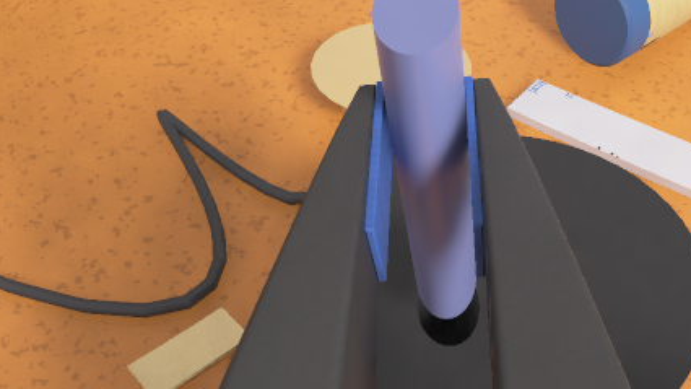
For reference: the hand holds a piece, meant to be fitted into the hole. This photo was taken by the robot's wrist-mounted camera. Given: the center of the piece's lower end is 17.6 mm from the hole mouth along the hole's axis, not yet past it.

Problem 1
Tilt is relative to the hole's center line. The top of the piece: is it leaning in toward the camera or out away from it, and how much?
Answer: In toward the camera, 5 degrees

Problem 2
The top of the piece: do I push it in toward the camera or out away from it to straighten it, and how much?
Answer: Out away from the camera, 5 degrees

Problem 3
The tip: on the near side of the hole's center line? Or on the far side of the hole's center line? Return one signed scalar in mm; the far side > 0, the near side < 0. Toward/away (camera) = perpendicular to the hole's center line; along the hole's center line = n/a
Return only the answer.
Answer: -2.8

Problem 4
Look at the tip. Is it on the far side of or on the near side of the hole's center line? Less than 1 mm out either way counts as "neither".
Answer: Near side

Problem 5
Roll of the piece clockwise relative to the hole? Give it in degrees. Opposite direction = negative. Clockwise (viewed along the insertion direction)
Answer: 0

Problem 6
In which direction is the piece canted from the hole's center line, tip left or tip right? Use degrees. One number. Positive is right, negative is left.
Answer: 6

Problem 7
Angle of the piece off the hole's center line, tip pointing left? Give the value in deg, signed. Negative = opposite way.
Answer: -6

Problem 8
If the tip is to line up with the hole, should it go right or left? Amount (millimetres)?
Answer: 1.3 mm right

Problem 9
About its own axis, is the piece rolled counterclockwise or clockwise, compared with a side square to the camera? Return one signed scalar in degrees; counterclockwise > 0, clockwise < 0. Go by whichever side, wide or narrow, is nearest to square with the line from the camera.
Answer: -5

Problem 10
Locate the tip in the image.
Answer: [446, 275]

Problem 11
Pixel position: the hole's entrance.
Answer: [448, 304]

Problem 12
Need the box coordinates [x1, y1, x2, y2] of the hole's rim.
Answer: [417, 266, 479, 345]

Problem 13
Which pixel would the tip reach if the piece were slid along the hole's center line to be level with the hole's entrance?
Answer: [442, 312]
